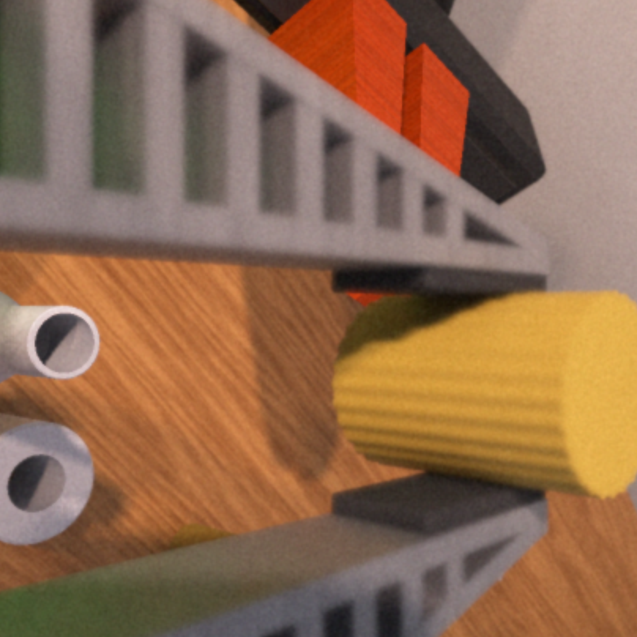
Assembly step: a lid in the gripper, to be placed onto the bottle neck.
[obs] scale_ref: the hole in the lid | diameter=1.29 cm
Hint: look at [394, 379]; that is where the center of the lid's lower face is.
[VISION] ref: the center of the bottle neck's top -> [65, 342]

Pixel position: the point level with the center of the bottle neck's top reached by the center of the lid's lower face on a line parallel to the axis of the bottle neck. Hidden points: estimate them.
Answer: [74, 355]

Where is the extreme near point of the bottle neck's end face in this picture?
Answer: [28, 340]

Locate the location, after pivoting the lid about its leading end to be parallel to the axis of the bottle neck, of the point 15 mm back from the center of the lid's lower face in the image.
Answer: [507, 388]

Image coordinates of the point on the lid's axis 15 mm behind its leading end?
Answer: [506, 387]

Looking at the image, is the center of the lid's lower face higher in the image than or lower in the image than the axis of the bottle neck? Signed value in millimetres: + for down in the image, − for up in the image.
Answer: 1.9

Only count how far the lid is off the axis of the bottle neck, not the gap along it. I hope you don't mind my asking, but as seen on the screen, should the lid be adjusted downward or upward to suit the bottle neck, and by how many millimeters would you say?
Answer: Upward, 1.9 mm

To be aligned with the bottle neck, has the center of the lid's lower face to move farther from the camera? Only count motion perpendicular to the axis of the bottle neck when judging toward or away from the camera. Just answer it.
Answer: No

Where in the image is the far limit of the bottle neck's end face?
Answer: [100, 345]

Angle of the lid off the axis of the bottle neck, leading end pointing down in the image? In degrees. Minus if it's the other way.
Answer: 0
